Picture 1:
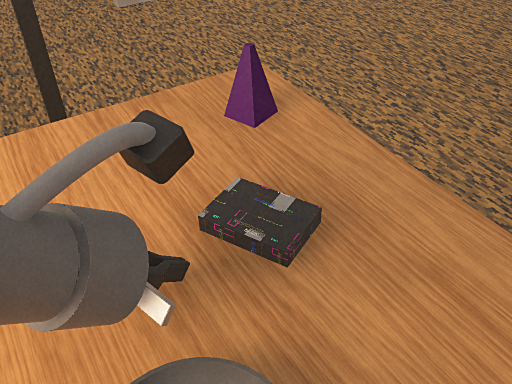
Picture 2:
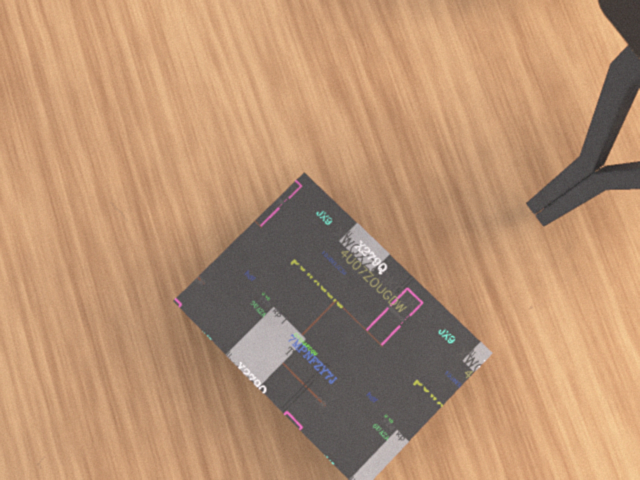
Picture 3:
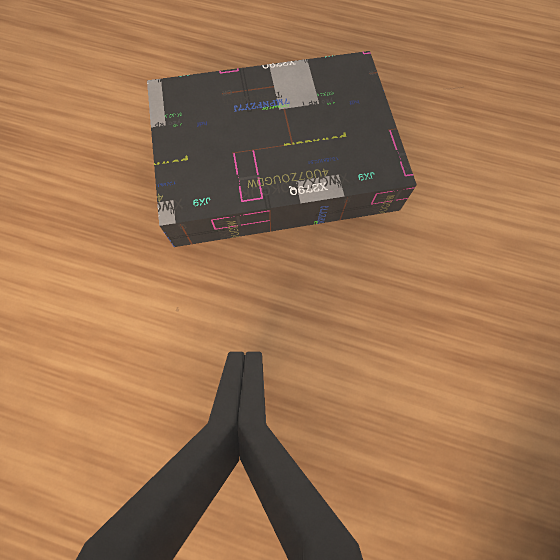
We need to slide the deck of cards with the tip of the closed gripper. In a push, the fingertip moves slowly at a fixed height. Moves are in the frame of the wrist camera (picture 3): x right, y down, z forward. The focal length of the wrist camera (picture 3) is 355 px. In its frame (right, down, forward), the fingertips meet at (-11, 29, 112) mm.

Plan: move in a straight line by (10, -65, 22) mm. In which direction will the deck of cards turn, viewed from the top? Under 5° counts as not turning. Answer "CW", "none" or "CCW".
none

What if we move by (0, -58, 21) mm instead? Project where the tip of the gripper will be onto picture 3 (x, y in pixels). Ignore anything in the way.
(251, 203)

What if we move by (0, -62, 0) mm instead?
(246, 176)
